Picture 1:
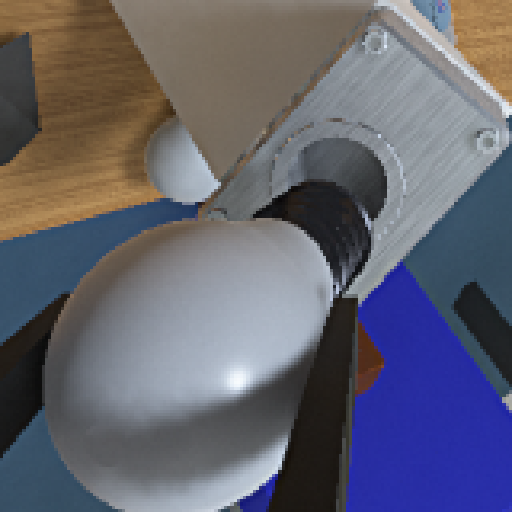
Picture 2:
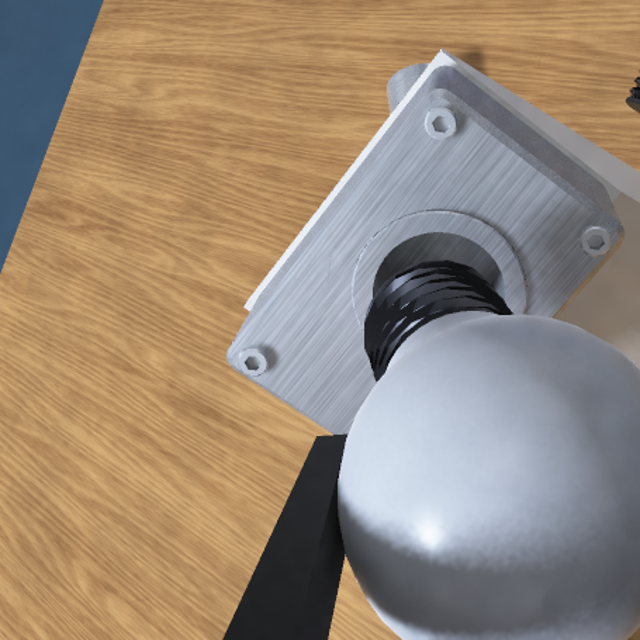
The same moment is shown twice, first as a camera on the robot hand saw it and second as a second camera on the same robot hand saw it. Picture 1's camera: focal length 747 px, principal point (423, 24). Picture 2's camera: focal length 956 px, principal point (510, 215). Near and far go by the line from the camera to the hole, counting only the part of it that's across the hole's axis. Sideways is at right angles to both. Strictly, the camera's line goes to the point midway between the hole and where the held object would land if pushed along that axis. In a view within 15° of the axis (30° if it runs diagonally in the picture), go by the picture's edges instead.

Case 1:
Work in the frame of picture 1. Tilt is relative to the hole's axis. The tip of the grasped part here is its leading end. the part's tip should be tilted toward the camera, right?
no

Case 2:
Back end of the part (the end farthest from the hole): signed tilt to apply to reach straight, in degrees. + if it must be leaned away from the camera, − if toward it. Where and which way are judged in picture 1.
-5°

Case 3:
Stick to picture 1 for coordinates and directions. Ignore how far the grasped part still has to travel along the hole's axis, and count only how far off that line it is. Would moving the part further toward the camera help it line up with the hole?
Yes

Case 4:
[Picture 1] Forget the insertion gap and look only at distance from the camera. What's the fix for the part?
Move it toward the camera.

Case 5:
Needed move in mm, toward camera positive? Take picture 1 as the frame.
2.9 mm

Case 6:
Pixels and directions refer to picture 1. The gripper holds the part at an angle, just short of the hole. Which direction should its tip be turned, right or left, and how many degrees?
Left, 13 degrees
